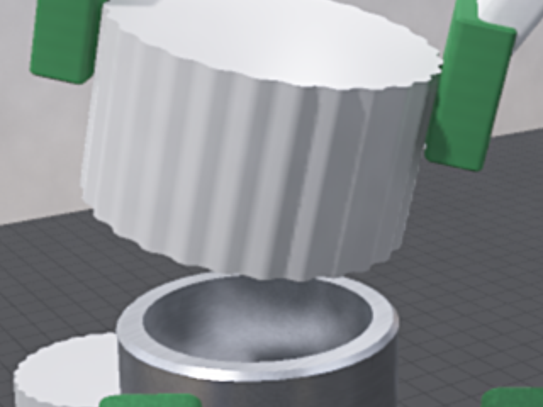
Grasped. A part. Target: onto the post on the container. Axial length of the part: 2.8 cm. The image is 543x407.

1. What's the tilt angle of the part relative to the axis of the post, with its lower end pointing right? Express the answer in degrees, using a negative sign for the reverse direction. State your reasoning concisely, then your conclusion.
Lower end at (244, 201)
20 mm back along its center line: (266, 80)
If it were straight, that would be at (241, 73)
The difference has a component of 24.8 px right
At about 6.69 px/mm, that's 24.8 / 6.69 = 3.7 mm
Its tail end leans asin(3.7 / 20) = 11° that way, so its lower end points left
Answer: -11

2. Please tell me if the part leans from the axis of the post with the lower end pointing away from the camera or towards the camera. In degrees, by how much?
Away, 7 degrees

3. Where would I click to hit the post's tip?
(258, 314)

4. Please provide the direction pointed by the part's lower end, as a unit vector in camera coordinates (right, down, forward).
[-0.18, 0.92, 0.33]

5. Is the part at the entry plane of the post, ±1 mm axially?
No

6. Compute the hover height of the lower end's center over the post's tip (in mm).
18.6 mm

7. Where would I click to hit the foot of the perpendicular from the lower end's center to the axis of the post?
(255, 201)

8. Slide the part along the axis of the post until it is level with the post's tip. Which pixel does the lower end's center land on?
(247, 314)
